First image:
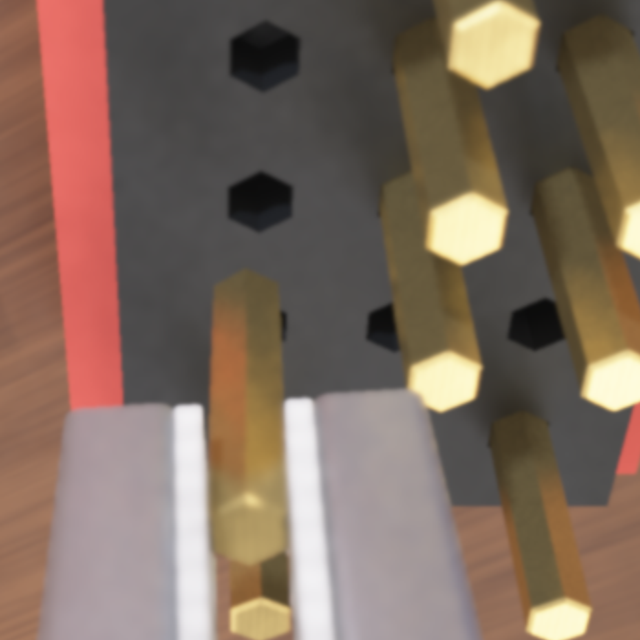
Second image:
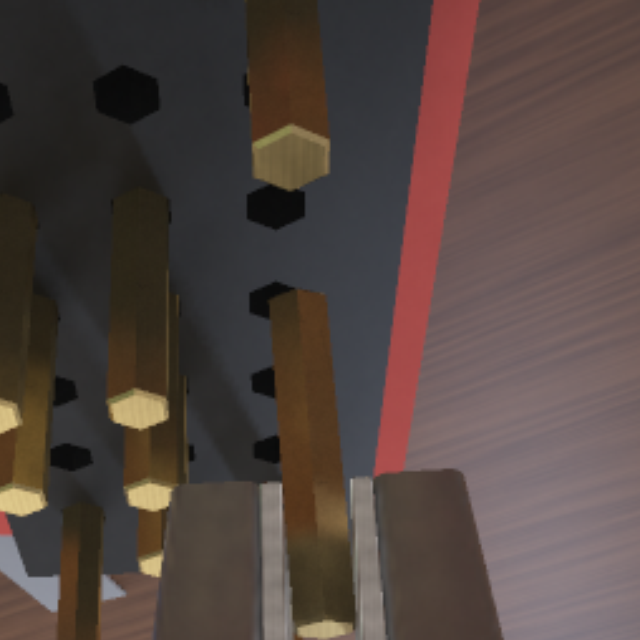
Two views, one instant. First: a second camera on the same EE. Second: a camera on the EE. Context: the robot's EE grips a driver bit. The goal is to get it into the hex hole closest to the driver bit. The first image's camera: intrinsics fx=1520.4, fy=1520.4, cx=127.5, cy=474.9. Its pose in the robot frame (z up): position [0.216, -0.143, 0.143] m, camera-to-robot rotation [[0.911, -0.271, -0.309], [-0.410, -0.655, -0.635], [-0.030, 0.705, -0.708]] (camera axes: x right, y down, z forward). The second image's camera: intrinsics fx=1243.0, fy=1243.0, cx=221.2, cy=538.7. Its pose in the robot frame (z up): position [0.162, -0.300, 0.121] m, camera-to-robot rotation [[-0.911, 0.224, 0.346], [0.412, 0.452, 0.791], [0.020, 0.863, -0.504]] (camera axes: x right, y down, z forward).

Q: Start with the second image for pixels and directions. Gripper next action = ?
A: Tilt the driver bit's rear end 9° towards the camera, pivoting on its tip. Turn it 3° clockwise, as seen from its rear end. Shift the driver bit 1.5 mm left. Then push it straight in.
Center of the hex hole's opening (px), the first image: (260, 202)
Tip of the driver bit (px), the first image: (247, 298)
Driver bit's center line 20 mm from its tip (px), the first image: (247, 435)
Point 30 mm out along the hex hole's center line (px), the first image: (272, 437)
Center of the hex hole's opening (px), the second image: (275, 206)
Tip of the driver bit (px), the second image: (297, 303)
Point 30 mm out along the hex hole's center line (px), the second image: (290, 460)
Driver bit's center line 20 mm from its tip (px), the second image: (314, 502)
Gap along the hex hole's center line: 12.9 mm
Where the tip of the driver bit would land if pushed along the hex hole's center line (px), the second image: (290, 201)
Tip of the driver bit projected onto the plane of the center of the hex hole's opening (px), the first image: (243, 207)
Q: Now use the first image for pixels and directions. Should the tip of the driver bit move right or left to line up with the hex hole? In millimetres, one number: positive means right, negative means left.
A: 1.5
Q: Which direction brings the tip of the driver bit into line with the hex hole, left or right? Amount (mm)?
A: 1.5 mm right
